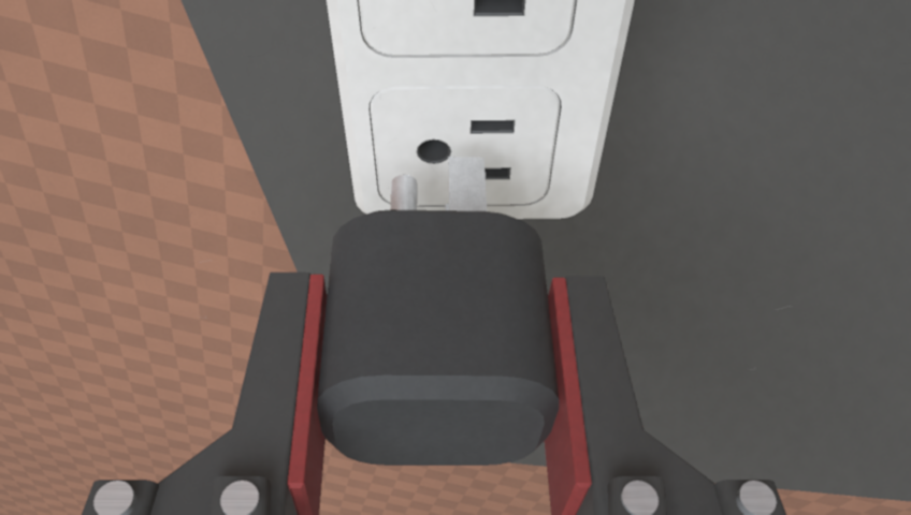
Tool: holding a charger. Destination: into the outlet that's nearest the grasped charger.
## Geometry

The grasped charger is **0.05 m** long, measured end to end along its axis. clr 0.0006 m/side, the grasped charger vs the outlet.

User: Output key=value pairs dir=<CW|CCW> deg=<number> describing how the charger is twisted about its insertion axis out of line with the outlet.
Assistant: dir=CW deg=3
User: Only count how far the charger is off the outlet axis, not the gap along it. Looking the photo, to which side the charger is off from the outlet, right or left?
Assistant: Left
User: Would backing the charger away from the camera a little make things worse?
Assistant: No
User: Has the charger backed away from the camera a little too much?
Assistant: No
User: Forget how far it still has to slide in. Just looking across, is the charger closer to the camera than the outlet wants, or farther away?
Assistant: closer
